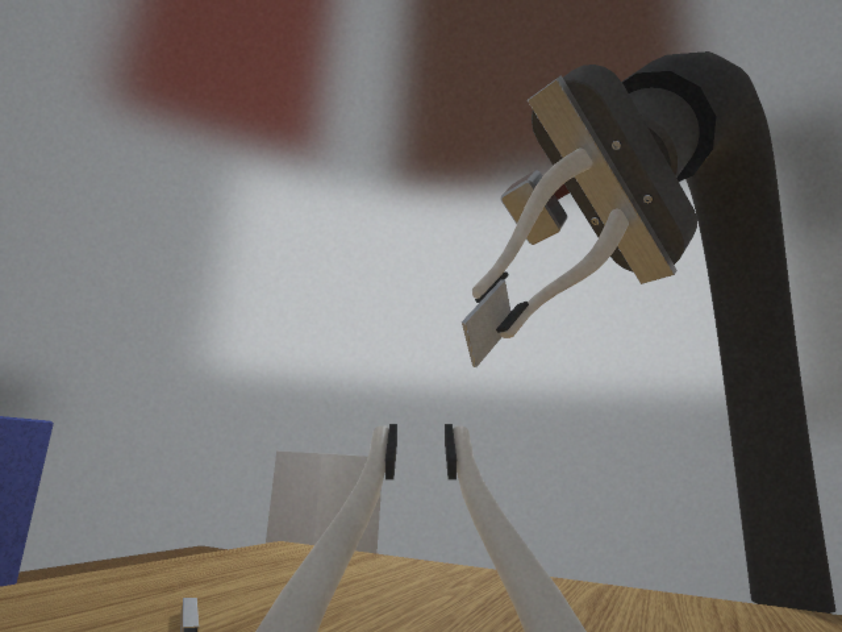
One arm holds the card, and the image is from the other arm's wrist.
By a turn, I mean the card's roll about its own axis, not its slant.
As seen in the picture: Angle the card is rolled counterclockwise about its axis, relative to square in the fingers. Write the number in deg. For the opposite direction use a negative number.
-28
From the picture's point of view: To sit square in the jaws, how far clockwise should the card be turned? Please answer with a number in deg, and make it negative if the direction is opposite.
-28
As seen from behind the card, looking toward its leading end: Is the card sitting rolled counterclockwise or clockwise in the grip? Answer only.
Counterclockwise
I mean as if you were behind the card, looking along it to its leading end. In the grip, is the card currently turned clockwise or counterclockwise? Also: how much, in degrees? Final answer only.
28° counterclockwise
